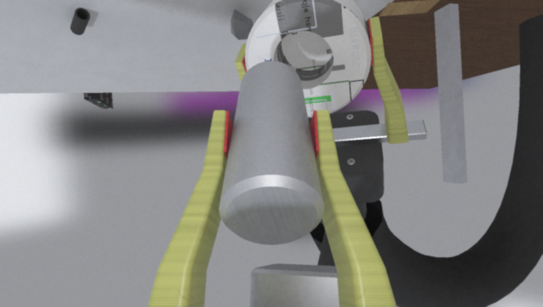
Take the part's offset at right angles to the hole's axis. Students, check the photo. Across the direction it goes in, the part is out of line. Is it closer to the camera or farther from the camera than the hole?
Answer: Farther
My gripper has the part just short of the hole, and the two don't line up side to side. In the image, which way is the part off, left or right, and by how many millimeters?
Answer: Left, 10 mm
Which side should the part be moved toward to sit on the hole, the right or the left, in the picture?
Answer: right
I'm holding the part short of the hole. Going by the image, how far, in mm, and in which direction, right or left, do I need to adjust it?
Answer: 10 mm, right
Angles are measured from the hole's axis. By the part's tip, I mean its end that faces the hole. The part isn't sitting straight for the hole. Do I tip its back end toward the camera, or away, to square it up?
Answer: Away
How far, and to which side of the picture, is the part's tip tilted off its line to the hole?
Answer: 10.7° to the left
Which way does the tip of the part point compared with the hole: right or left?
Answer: Left
